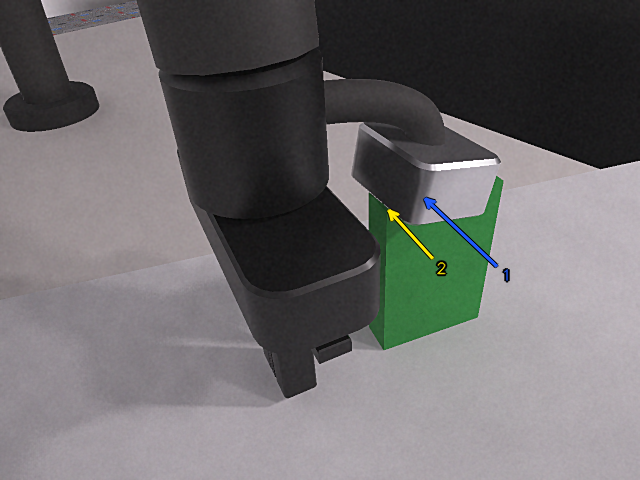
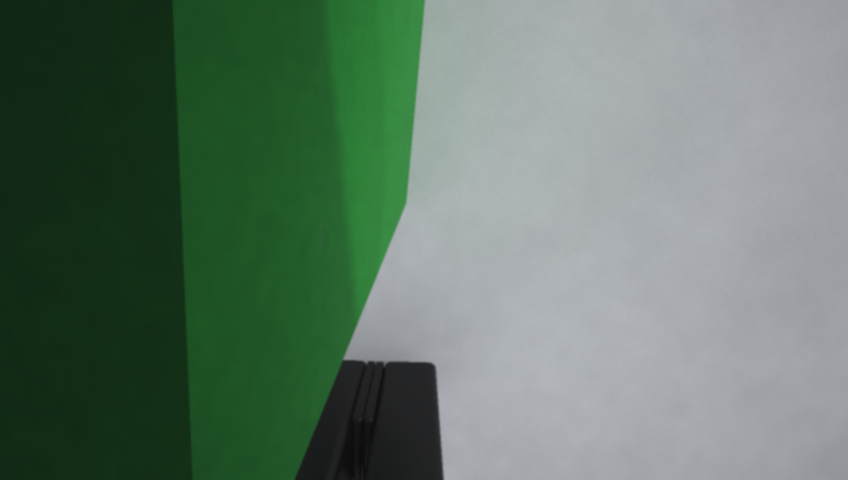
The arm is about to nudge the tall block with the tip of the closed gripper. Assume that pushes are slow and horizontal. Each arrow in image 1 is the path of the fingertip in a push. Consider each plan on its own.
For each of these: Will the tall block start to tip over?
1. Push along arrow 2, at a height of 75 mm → Yes
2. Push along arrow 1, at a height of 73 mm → Yes
